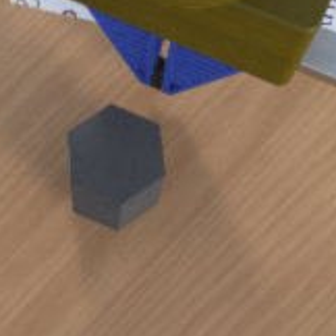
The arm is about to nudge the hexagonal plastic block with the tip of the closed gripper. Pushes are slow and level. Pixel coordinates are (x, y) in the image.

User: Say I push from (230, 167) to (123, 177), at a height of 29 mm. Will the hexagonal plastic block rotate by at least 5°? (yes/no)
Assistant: yes
